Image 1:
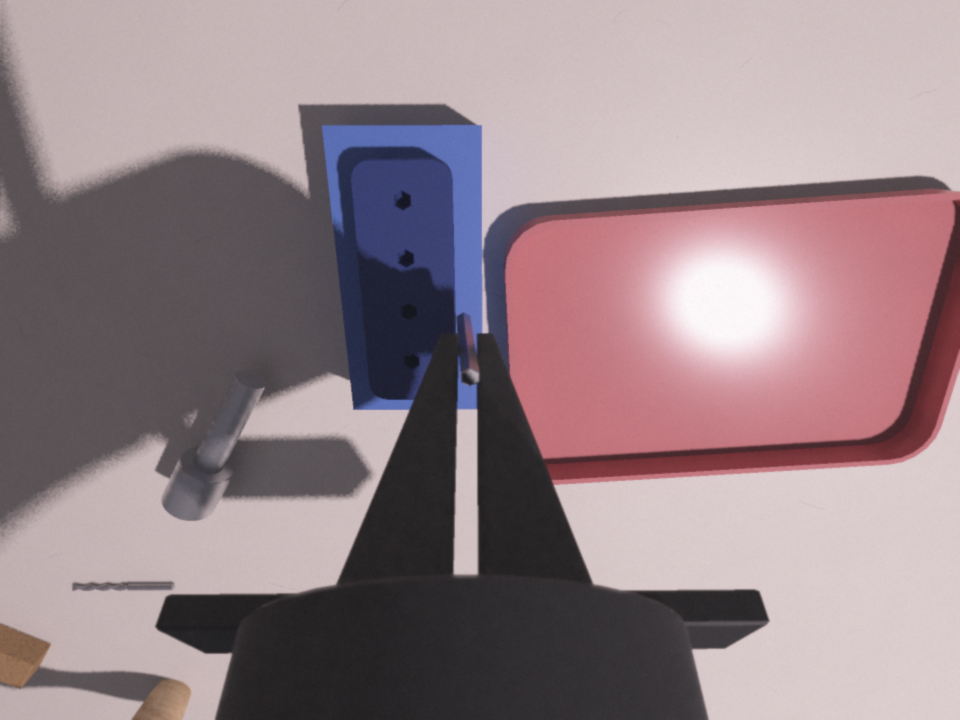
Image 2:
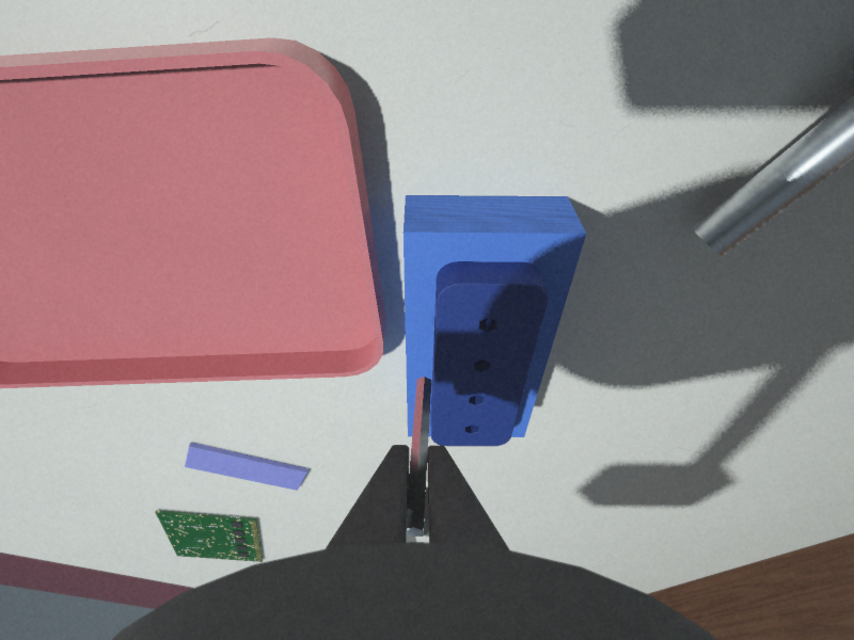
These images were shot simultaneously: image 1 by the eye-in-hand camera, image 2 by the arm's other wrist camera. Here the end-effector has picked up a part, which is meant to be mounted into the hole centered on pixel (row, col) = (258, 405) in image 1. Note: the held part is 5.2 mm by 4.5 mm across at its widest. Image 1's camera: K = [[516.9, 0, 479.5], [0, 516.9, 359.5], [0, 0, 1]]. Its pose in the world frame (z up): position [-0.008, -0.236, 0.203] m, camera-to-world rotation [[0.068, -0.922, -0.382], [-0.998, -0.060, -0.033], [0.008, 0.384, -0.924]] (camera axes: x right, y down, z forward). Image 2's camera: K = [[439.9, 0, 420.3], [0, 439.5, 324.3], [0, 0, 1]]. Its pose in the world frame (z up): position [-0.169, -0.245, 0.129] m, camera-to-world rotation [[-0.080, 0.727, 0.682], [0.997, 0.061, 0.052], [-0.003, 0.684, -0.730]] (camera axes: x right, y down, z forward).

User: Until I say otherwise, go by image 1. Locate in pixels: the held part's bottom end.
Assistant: (463,319)

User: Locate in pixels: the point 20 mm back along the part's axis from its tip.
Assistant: (465,340)

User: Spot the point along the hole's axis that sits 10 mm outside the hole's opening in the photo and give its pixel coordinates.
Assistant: (401,265)

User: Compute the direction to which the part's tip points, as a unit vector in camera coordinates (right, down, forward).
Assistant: [-0.06, -0.38, 0.92]

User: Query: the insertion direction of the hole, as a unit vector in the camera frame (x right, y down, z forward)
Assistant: [-0.01, -0.38, 0.92]

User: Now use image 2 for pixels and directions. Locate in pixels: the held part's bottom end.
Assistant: (424,381)

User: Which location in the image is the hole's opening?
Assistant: (476,400)

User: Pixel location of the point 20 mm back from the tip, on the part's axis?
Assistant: (420,436)

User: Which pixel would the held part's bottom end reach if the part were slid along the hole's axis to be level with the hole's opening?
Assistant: (424,364)

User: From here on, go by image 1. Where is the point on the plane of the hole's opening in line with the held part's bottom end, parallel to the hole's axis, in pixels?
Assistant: (463,313)

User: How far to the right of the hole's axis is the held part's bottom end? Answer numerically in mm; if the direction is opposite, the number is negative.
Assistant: +23.7

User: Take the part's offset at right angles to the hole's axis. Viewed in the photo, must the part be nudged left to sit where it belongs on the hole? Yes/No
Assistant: Yes

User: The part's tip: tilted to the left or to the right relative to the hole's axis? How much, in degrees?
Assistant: 3° left

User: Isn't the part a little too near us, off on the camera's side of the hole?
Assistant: No

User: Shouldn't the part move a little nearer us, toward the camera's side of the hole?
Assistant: Yes
